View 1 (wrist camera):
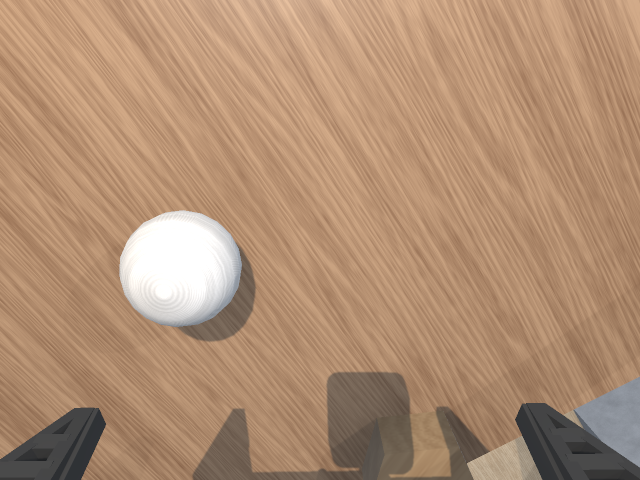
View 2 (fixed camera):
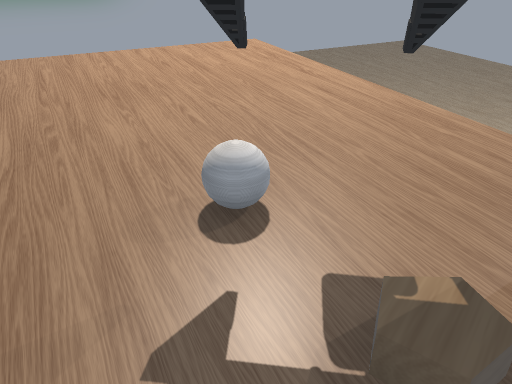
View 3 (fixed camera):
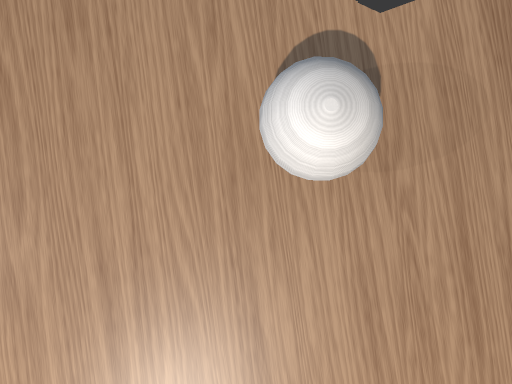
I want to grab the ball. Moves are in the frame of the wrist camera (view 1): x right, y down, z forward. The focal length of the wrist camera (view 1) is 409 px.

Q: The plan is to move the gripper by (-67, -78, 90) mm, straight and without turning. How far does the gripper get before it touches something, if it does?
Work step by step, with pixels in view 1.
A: Path of the gripper's tip: (312, 413) to (176, 169)
Height above the table: 130 mm to 19 mm
Nothing is in the way.
Answer: All the way

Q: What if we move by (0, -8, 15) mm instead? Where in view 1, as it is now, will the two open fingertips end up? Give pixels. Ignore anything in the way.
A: (131, 367) and (492, 364)

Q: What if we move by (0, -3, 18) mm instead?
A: (135, 380) and (488, 376)

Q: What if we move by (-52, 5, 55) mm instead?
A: (44, 368) and (319, 366)
